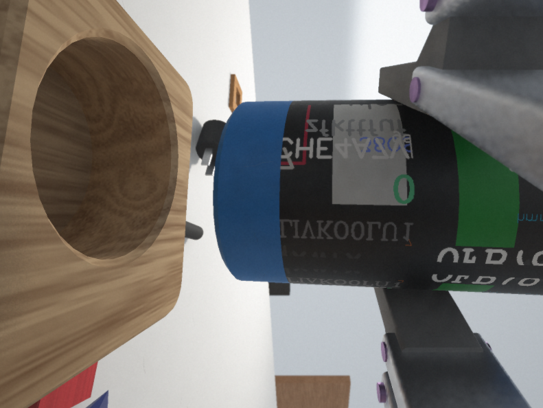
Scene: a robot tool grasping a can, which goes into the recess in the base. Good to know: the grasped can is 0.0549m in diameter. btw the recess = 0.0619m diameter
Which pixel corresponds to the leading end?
(245, 189)
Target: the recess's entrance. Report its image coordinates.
(131, 150)
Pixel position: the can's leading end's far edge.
(264, 185)
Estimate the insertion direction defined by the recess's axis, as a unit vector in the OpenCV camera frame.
[-1.00, 0.00, 0.00]
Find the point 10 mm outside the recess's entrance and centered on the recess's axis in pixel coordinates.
(165, 150)
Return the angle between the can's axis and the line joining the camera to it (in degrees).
73°
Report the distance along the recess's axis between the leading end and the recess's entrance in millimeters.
32.2 mm
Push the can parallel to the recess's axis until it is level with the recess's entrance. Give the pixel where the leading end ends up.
(144, 189)
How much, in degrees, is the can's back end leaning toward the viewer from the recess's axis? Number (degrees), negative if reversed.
6
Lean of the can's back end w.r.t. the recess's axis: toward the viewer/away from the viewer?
toward
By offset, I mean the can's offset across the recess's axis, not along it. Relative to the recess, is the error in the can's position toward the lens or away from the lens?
Away from the lens
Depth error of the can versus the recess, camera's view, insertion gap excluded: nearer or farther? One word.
farther
